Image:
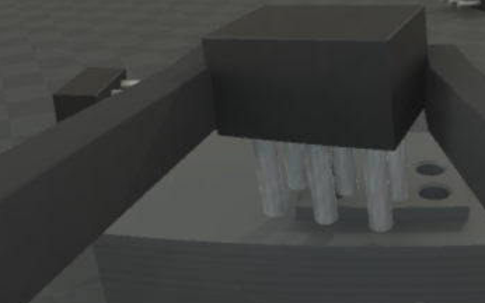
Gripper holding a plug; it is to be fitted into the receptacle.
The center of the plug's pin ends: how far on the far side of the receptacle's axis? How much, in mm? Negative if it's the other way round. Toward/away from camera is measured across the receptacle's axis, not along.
-15.7
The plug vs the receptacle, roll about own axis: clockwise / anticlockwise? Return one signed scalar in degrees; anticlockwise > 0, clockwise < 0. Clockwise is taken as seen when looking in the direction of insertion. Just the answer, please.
-19
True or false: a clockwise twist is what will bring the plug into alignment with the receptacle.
False
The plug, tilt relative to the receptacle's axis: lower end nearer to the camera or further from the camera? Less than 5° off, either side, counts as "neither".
neither
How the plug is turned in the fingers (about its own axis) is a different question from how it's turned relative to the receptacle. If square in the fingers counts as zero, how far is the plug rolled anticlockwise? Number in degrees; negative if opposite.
-19
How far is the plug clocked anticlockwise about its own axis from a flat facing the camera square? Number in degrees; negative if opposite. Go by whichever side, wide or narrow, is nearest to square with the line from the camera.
-26
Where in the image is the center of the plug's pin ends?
[337, 204]
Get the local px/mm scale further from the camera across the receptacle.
1.9
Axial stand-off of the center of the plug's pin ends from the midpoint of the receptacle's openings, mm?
2.3 mm
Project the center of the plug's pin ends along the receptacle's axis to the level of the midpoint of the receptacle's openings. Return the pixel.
[337, 213]
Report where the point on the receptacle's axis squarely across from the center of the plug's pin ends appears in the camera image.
[382, 170]
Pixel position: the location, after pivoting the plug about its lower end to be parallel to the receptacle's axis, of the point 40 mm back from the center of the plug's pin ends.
[332, 22]
